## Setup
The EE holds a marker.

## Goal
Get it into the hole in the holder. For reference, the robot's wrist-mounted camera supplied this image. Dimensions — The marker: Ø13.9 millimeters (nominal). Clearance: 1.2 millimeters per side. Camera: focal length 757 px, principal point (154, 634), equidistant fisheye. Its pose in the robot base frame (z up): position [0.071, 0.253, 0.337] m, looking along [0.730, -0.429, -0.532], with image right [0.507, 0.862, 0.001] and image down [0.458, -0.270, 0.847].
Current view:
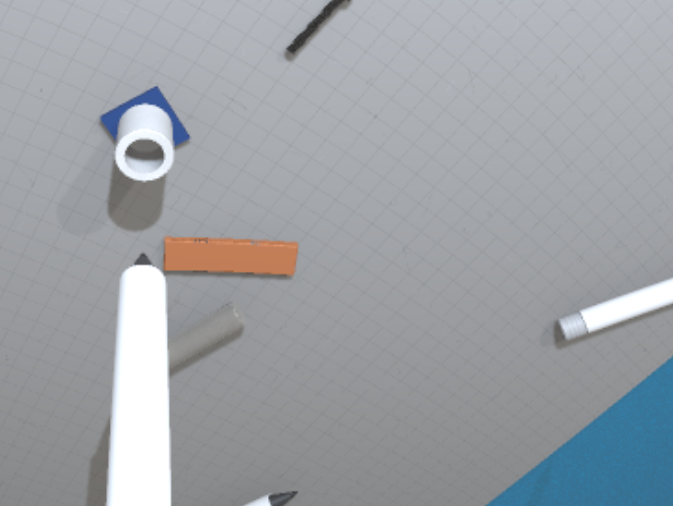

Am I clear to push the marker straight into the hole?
Yes. It's lined up and straight, so guide it straight in.
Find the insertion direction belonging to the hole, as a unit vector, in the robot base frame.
[0.00, 0.00, -1.00]
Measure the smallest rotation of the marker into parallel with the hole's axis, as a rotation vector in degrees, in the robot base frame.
[0, 0, 0]
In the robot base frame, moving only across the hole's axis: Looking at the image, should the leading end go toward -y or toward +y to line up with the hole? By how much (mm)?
0.8 mm -y
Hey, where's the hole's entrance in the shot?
(144, 156)
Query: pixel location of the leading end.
(143, 254)
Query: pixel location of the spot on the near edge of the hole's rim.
(144, 138)
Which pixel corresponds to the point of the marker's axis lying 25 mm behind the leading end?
(142, 295)
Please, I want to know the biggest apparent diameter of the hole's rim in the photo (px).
40
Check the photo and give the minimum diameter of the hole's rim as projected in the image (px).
35
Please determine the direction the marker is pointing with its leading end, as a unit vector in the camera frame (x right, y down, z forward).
[0.00, -0.85, 0.53]
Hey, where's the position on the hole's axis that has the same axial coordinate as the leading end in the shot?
(141, 256)
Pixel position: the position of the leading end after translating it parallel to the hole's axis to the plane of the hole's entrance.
(145, 154)
